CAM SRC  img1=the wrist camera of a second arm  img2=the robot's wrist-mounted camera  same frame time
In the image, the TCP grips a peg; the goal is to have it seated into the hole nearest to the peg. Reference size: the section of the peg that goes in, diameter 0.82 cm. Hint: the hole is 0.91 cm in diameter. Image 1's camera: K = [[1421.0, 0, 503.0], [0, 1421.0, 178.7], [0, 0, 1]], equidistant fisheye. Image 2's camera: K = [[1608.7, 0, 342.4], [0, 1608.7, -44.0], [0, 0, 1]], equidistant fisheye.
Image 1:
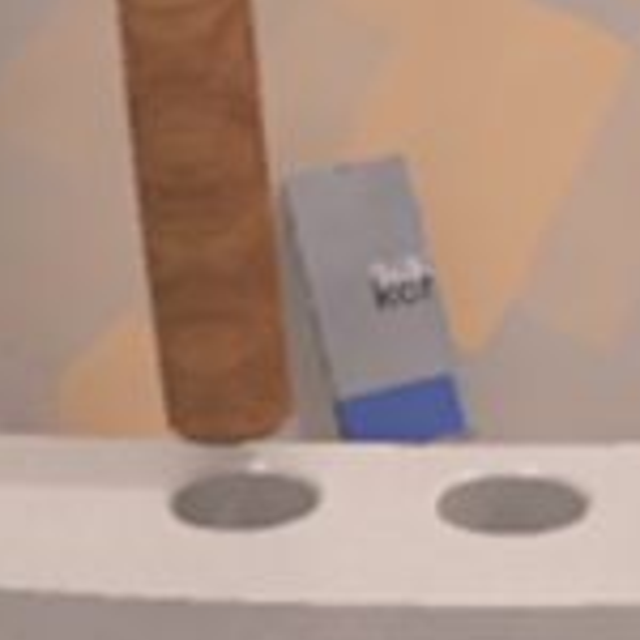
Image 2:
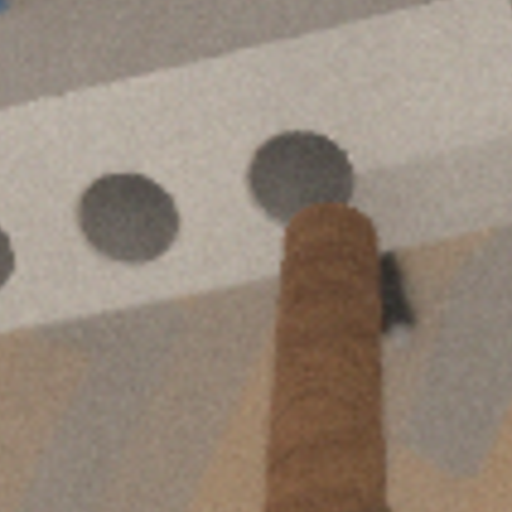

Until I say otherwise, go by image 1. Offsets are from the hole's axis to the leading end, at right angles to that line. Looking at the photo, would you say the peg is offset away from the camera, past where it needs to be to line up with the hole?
Yes
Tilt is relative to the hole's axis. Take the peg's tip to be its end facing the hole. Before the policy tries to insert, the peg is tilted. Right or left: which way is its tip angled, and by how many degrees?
Right, 3.7 degrees
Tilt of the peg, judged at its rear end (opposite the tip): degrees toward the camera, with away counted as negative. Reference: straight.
-1.9°
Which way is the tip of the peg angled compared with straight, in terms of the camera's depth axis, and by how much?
Toward the camera, 1.9°
